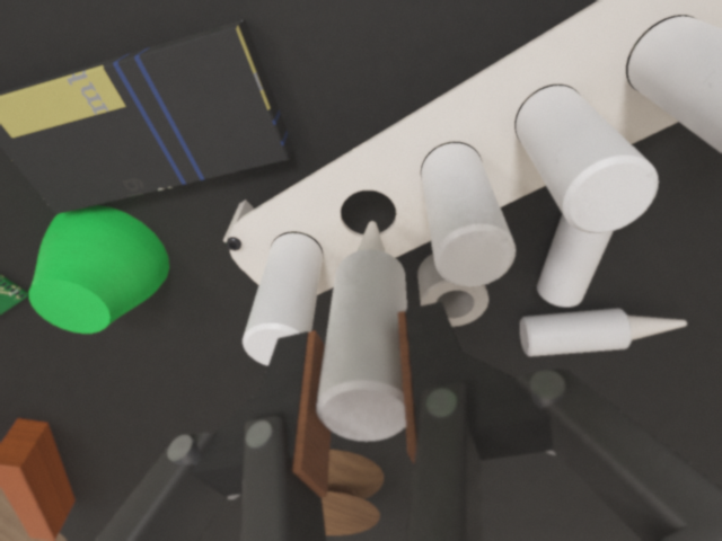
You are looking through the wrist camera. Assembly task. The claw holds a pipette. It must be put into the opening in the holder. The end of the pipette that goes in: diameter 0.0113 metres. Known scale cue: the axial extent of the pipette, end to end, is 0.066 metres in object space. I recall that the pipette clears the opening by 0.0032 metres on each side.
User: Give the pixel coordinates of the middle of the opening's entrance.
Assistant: (368, 214)
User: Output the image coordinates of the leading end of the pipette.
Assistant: (372, 224)
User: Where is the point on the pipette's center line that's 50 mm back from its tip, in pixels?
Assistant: (367, 350)
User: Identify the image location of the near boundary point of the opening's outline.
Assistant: (368, 189)
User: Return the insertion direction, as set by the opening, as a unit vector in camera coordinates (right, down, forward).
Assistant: [0.02, -0.65, 0.76]
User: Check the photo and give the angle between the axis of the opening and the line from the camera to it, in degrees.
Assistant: 32.5°
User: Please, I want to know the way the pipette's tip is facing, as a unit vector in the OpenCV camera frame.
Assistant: [0.04, -0.61, 0.79]
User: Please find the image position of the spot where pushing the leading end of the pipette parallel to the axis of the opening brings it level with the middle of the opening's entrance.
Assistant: (372, 211)
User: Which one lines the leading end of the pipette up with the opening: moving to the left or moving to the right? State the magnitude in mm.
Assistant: Left, 1.3 mm
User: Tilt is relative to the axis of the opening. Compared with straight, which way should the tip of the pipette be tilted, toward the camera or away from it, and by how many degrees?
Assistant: Toward the camera, 3.0°
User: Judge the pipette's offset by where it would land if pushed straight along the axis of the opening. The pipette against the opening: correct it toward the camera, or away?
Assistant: away
